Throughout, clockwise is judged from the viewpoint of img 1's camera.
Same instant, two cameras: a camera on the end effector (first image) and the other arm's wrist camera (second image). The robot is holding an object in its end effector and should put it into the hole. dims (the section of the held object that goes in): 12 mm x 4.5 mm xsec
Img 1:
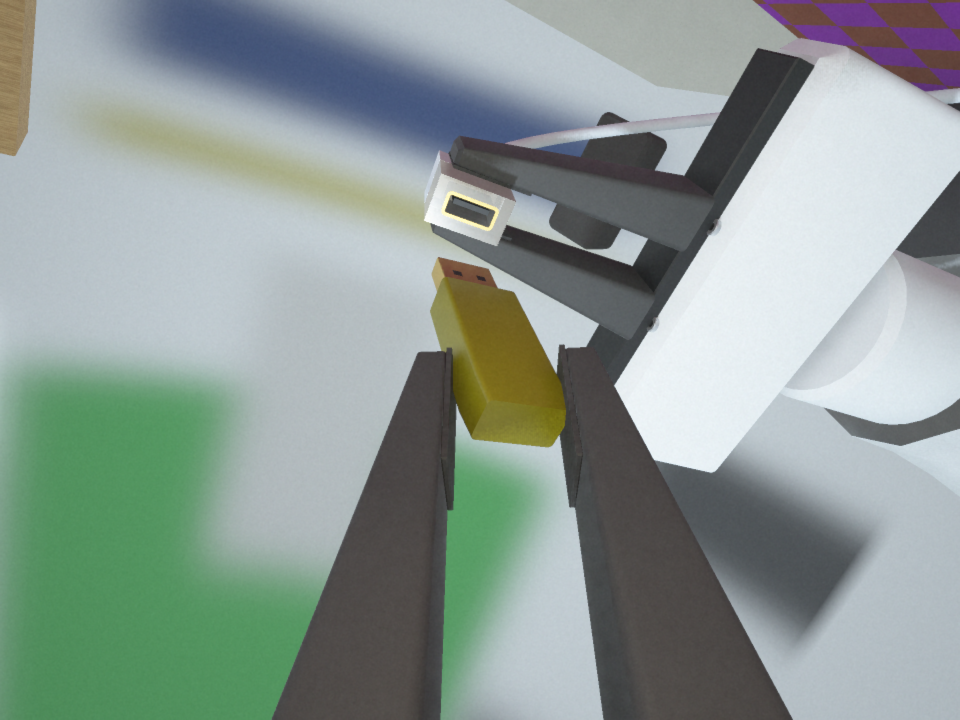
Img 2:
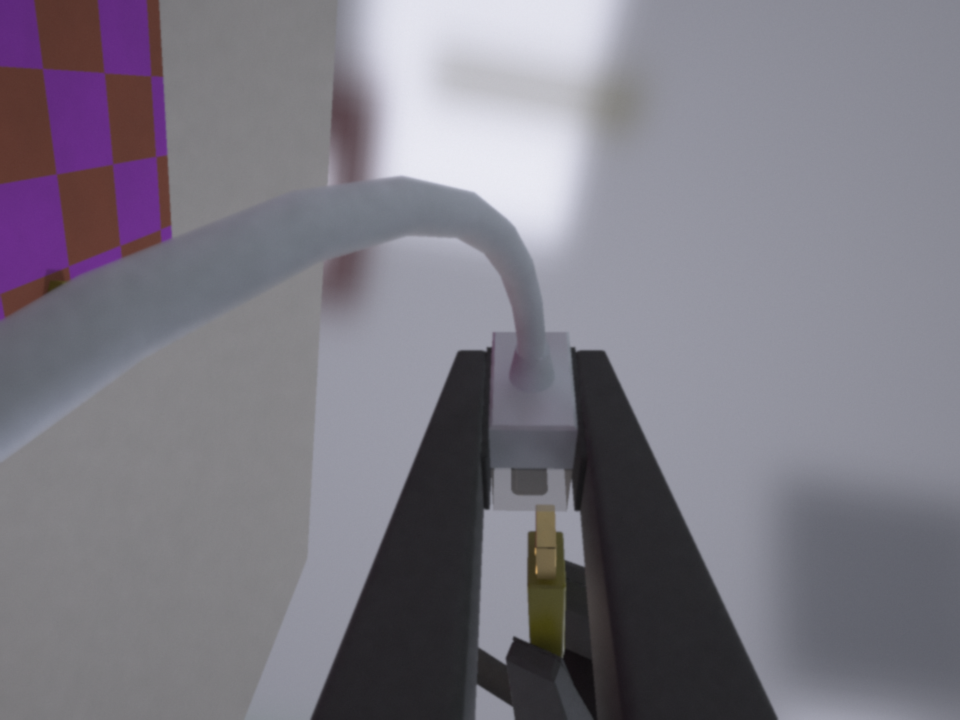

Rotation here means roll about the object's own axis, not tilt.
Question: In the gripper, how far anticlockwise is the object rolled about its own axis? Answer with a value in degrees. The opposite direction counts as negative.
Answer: -23
